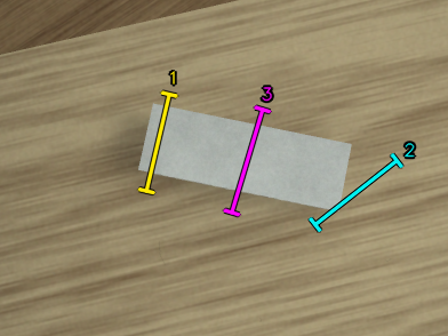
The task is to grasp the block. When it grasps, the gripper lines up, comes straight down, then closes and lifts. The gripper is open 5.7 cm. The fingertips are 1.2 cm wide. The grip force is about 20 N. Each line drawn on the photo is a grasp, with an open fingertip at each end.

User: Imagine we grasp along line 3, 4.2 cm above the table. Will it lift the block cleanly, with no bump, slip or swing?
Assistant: Yes.
